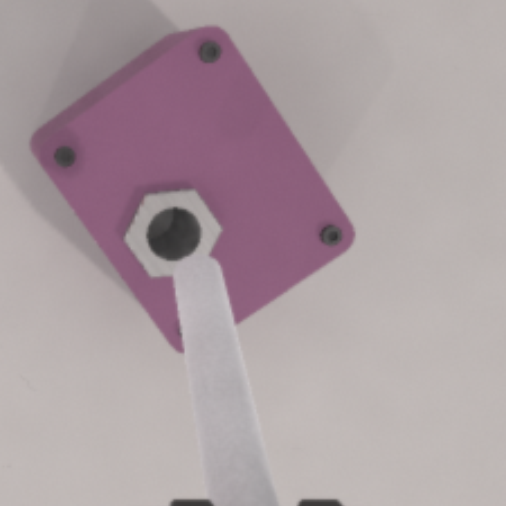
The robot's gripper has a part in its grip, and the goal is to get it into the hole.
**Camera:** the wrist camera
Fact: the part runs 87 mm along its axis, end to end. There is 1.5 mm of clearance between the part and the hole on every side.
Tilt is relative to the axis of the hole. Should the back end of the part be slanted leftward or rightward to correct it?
It should be slanted rightward.

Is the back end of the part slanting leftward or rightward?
It slants leftward.

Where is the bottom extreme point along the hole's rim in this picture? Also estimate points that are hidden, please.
(172, 261)

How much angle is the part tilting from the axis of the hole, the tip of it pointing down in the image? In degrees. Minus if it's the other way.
-19

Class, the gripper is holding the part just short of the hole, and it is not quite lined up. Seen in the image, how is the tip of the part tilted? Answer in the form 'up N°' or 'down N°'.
up 19°

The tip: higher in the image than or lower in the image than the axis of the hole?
Lower

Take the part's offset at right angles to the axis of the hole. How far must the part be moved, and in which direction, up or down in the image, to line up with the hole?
3.7 mm up

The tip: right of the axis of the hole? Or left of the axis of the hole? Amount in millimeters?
Left, 0.6 mm

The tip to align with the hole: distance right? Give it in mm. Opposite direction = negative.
+0.6

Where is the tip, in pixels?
(197, 274)

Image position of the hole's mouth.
(173, 234)

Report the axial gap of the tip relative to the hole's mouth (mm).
22.7 mm

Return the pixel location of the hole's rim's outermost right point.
(201, 234)

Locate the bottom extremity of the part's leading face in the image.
(195, 293)
